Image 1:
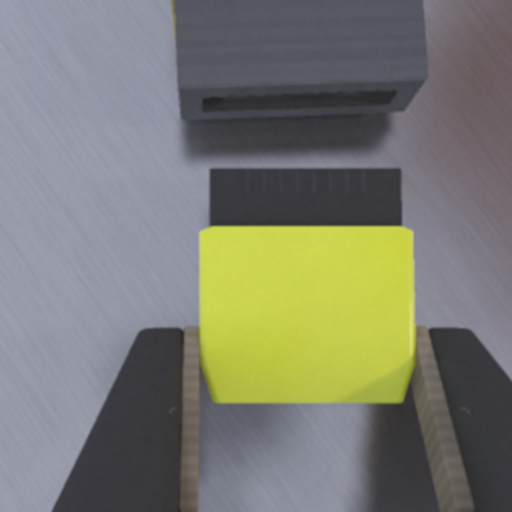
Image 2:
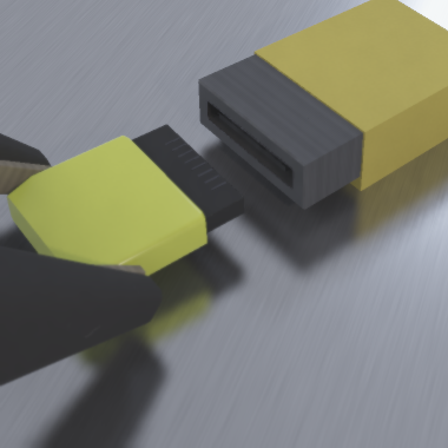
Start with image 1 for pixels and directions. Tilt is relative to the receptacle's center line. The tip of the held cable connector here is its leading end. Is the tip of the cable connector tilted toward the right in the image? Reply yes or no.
yes
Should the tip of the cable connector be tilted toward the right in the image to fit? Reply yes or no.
no
